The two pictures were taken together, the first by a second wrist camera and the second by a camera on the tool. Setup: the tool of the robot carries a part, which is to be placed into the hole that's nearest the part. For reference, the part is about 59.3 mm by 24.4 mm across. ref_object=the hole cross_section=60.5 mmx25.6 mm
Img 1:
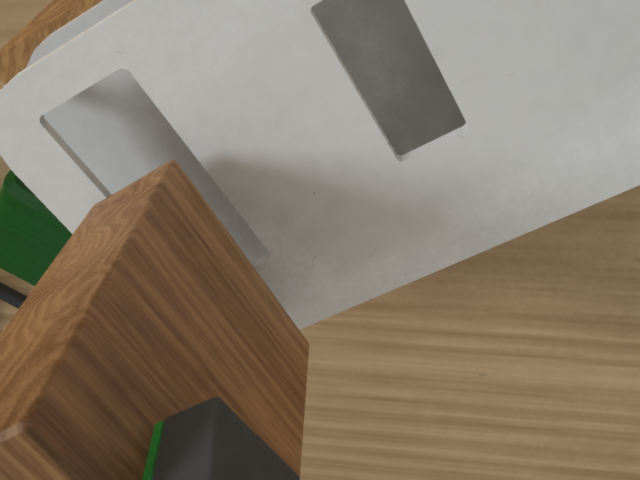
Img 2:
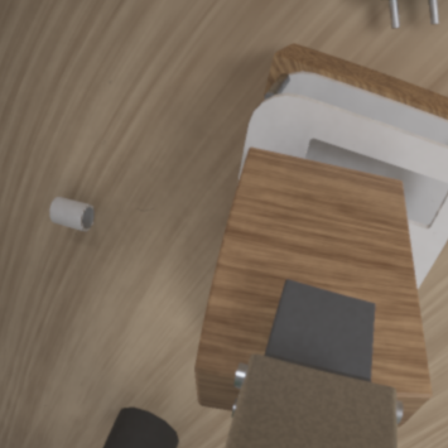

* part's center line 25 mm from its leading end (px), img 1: (186, 338)

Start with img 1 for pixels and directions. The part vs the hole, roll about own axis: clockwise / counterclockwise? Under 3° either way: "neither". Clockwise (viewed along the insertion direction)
neither
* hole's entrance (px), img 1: (162, 192)
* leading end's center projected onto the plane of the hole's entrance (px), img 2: (325, 171)
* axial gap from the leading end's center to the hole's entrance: 11.2 mm

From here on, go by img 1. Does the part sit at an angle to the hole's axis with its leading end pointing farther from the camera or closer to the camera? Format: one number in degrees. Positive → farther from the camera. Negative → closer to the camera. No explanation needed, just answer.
8

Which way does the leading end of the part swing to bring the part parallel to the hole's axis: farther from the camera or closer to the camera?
closer
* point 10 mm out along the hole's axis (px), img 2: (371, 200)
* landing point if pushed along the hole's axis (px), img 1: (211, 250)
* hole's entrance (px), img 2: (373, 186)
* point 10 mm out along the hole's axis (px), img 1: (154, 216)
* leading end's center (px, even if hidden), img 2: (320, 186)

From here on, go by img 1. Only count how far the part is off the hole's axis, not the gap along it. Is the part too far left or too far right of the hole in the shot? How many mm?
Right, 15.3 mm
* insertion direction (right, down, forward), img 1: [0.00, -0.59, 0.81]

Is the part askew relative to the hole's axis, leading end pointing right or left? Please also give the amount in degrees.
4° right

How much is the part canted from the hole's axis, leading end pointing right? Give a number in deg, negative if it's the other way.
4
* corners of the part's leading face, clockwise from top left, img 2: (251, 147), (400, 180), (382, 221), (243, 193)
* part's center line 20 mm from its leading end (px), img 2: (317, 223)

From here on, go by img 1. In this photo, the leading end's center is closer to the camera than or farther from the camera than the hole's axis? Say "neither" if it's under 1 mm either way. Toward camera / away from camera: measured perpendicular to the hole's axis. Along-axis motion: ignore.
farther

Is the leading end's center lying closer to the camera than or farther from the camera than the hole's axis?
farther
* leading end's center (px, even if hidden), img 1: (206, 278)

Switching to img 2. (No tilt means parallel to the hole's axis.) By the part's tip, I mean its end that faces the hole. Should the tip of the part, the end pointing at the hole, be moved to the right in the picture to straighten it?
Yes

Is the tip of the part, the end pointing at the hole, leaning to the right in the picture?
No
